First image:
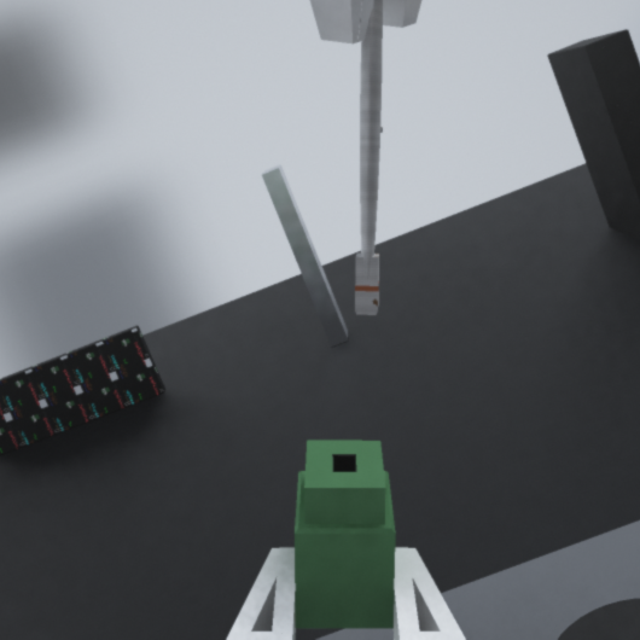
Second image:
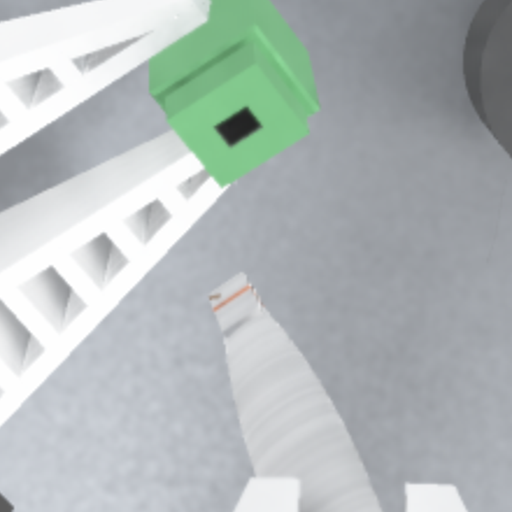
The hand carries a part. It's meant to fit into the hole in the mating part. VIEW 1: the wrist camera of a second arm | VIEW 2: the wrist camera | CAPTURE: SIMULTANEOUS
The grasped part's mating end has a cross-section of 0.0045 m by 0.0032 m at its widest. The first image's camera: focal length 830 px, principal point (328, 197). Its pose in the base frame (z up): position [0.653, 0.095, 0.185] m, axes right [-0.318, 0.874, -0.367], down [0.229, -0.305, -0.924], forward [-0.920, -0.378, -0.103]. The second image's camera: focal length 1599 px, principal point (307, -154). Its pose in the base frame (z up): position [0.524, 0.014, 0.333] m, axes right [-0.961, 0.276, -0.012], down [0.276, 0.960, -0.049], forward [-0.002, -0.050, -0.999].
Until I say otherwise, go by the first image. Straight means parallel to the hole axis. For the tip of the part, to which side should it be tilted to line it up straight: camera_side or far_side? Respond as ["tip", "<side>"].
["tip", "far_side"]
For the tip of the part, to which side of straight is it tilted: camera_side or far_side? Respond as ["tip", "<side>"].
["tip", "camera_side"]
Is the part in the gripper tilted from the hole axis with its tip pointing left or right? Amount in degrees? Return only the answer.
Left, 1 degree
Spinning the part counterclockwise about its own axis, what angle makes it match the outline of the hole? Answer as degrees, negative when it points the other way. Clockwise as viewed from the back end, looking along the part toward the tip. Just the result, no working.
4
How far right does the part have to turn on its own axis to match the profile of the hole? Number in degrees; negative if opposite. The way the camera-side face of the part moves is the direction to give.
4
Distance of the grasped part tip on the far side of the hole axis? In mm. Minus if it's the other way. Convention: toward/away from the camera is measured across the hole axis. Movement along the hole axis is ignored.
-4.7
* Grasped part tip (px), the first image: (366, 312)
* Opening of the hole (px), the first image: (344, 462)
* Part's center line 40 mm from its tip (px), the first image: (372, 30)
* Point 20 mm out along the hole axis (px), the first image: (345, 344)
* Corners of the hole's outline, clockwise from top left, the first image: (333, 454), (354, 454), (355, 471), (333, 471)
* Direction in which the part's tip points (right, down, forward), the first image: [-0.02, 1.00, 0.06]
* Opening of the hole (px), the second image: (238, 127)
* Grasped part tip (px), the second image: (231, 291)
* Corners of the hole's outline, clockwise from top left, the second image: (214, 127), (246, 107), (261, 126), (230, 147)
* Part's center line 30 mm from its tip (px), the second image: (300, 452)
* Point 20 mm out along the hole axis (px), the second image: (248, 214)
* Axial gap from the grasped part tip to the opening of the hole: 27.1 mm
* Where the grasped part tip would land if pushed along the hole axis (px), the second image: (220, 164)
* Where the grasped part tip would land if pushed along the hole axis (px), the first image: (364, 480)
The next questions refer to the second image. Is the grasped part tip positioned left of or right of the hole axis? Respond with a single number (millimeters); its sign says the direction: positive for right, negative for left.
-2.7
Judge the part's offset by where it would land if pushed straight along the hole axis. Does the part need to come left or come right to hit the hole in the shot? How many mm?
Right, 2.7 mm
